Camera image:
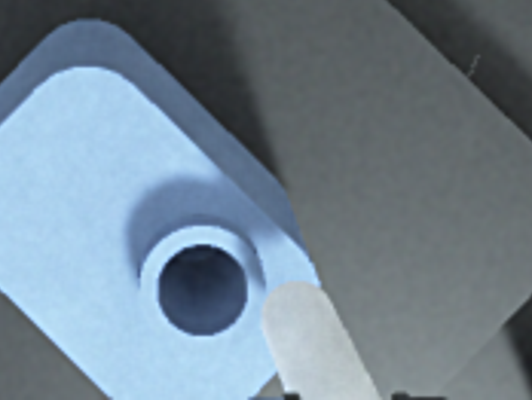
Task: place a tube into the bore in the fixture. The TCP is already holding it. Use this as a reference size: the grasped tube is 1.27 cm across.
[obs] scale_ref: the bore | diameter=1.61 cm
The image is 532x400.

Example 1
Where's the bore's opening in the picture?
x=202, y=290
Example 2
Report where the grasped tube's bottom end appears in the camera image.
x=297, y=318
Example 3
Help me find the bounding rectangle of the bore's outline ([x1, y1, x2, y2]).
[157, 244, 247, 336]
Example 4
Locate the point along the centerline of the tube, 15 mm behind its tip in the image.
x=318, y=366
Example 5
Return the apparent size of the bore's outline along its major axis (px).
92
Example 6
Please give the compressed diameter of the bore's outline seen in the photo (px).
91
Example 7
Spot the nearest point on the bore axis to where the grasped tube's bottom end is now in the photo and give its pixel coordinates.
x=205, y=305
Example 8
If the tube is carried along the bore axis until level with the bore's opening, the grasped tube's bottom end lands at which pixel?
x=292, y=302
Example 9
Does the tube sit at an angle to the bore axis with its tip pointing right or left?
left
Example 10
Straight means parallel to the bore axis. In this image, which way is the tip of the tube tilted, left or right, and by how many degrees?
Left, 4 degrees
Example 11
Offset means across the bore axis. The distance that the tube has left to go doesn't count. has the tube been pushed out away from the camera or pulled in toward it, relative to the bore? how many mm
pushed out away from the camera, 5.8 mm
